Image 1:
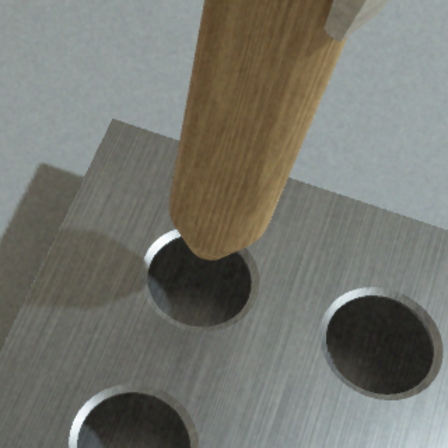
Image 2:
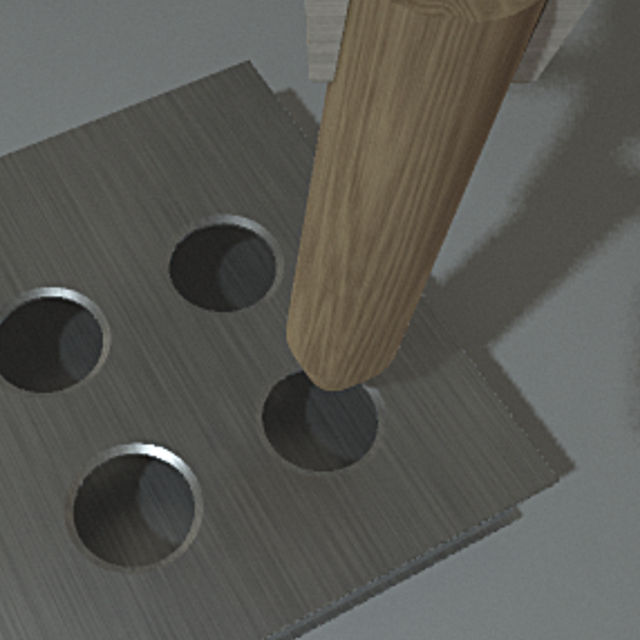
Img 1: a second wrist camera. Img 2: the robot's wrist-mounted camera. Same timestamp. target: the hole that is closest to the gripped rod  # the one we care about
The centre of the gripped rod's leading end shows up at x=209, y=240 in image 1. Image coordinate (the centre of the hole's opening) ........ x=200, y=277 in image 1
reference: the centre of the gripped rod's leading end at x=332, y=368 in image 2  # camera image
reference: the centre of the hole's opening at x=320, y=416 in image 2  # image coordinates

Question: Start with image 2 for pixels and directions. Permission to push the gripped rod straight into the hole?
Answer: Yes. It's lined up and straight, so guide it straight in.
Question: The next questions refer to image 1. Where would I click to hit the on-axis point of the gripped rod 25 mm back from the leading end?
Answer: x=228, y=179
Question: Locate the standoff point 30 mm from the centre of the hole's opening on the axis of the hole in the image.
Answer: x=218, y=217
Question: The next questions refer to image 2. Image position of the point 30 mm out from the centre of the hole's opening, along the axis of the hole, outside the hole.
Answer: x=339, y=350
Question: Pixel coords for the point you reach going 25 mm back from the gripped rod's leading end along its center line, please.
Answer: x=351, y=301
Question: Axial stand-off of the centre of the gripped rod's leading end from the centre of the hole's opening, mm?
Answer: 21.0 mm
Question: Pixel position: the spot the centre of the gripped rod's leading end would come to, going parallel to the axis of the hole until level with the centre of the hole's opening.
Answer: x=320, y=412
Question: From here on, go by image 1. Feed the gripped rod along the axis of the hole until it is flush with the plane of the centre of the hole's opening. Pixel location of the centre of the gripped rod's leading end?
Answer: x=197, y=279
